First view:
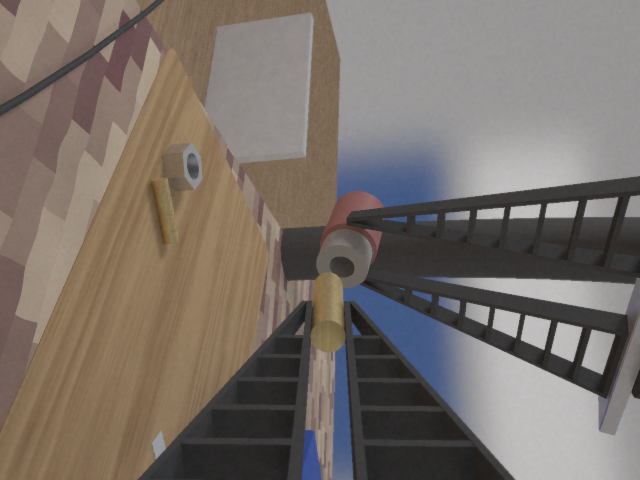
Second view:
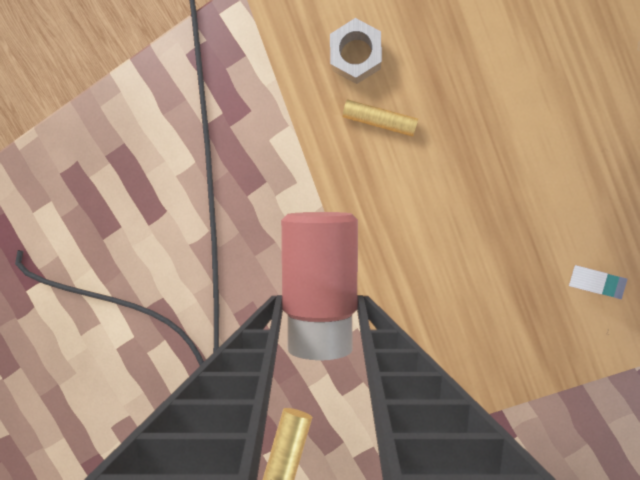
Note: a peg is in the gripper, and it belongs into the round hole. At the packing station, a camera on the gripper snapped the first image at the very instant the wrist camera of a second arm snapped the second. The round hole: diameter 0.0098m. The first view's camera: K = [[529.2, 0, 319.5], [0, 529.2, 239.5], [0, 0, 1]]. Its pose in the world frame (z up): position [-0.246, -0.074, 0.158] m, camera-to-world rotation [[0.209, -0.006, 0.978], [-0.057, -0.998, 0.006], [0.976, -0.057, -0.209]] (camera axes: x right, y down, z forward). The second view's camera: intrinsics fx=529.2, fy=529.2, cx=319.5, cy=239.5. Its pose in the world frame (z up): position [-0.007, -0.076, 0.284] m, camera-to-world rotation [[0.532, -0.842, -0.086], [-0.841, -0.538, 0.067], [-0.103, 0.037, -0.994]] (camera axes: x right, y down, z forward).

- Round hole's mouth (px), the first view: (341, 267)
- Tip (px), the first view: (328, 285)
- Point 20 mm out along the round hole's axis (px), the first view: (330, 300)
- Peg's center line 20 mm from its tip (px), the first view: (328, 309)
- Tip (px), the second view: (297, 413)
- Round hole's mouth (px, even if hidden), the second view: (320, 349)
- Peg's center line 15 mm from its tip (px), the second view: (283, 461)
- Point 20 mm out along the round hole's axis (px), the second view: (320, 411)
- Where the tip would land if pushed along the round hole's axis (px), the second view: (297, 348)
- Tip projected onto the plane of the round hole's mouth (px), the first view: (340, 251)
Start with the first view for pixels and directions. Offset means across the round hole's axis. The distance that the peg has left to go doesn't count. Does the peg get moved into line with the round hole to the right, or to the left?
right
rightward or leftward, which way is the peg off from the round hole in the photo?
leftward
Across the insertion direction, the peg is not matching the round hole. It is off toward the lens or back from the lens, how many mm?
Toward the lens, 6.6 mm.
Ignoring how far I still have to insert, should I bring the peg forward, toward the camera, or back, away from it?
I should bring it back.
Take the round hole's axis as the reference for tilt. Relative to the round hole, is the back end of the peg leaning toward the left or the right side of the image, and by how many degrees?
Toward the right side, 7 degrees
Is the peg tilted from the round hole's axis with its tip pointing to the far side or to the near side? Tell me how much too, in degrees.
Far side, 20 degrees
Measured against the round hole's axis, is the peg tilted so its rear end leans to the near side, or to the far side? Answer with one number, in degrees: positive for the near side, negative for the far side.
20
